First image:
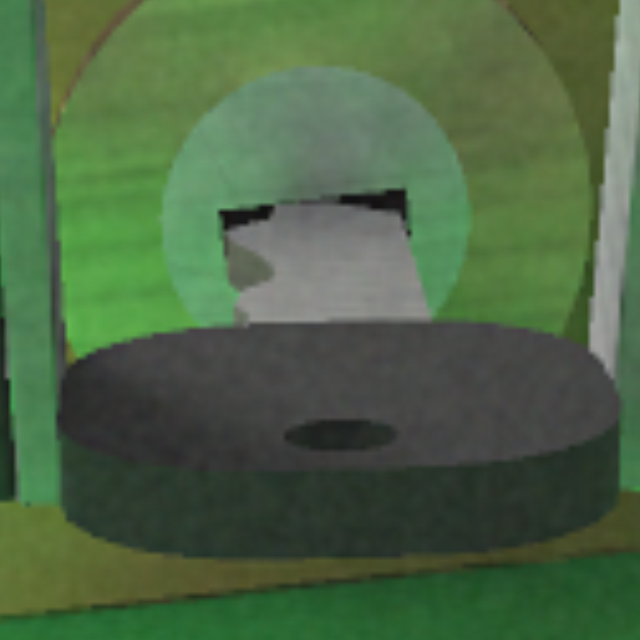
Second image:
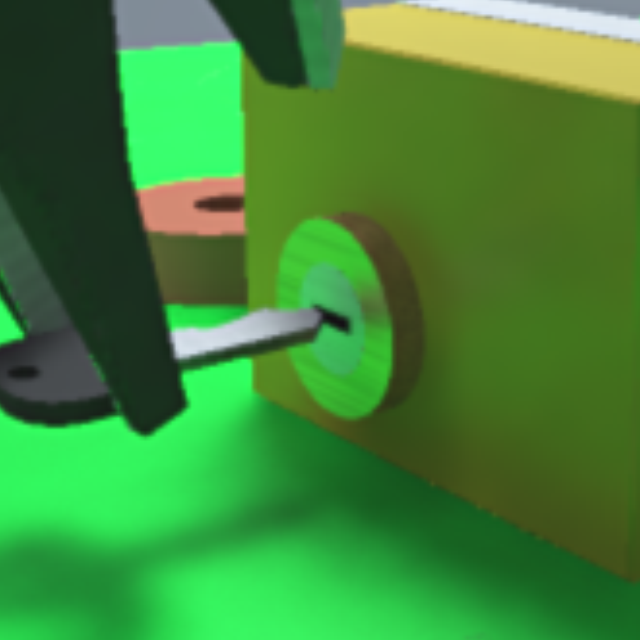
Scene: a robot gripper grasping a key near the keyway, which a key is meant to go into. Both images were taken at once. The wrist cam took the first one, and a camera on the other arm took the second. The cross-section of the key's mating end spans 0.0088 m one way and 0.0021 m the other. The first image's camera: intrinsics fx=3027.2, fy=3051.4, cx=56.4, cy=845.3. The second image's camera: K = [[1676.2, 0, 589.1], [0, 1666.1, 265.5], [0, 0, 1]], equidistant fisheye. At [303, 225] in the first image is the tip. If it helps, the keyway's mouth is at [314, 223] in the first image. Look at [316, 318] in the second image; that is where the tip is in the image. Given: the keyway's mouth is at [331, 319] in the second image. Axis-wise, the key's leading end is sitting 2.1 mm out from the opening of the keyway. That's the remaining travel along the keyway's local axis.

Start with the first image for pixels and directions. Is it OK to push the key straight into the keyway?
Not yet. Roll the key 5.0° counterclockwise, as seen from its tail end. Move the key 0.6 mm right. Then push it straight in.
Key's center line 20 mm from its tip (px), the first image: [319, 330]
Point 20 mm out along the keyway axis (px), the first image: [332, 326]
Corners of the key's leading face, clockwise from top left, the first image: [275, 204], [331, 202], [331, 247], [275, 249]
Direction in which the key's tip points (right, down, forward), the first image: [0.04, -0.40, 0.92]
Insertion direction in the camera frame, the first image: [0.04, -0.40, 0.92]
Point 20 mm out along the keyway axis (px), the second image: [197, 350]
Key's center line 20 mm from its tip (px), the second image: [179, 349]
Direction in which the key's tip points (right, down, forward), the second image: [0.74, -0.17, 0.65]
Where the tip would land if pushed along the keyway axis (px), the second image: [329, 315]
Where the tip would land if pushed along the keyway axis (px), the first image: [301, 216]
